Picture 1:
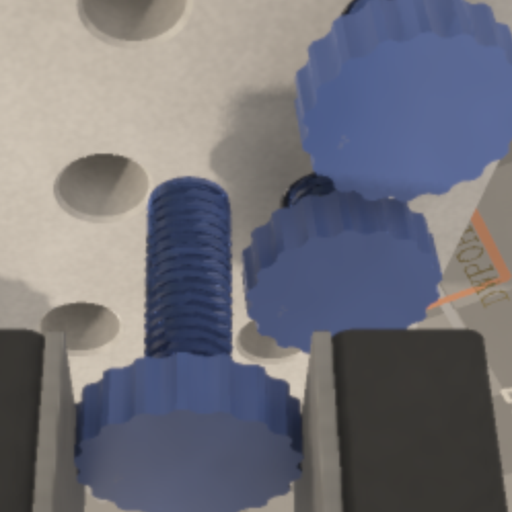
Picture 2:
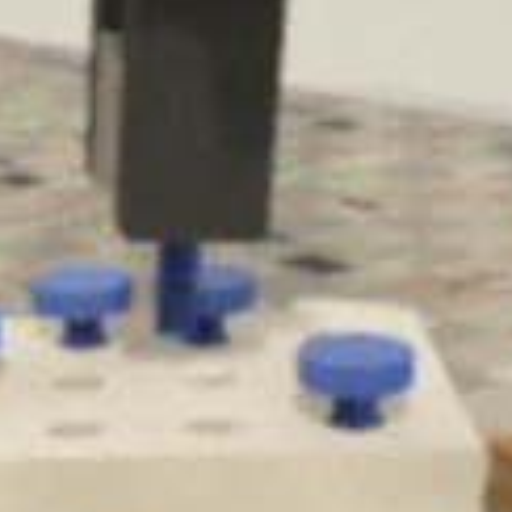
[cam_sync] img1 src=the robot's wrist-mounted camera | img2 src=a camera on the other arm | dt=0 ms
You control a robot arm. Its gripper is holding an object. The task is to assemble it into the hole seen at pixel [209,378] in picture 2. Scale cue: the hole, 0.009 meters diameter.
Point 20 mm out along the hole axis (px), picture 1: (112, 349)
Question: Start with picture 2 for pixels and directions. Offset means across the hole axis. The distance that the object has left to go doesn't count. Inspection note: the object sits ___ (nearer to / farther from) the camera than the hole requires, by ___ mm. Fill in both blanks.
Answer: Farther from, 7.0 mm
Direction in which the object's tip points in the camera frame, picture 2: [-0.05, 0.89, 0.45]
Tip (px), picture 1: (188, 201)
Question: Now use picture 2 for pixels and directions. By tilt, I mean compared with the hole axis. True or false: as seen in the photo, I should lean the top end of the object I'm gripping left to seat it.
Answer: True
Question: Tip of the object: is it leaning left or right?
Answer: Left.
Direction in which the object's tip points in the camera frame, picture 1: [0.00, -0.85, 0.53]
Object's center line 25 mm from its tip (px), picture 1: (188, 431)
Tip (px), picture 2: (174, 331)
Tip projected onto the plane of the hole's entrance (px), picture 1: (183, 151)
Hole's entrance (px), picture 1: (104, 189)
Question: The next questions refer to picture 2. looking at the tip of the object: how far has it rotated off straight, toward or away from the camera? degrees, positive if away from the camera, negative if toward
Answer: +4°
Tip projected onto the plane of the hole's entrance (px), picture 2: (175, 366)
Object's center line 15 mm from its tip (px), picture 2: (179, 251)
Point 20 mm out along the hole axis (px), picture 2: (208, 268)
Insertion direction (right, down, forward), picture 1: [-0.08, -0.81, 0.58]
